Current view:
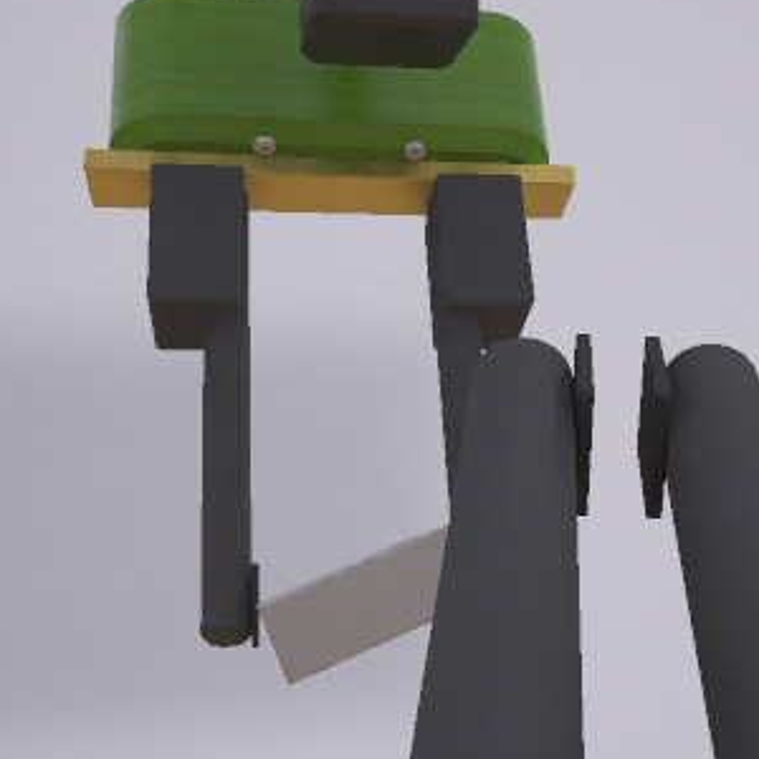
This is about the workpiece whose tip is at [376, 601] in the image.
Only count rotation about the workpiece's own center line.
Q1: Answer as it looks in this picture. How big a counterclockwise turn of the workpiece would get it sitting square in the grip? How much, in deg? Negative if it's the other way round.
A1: -21
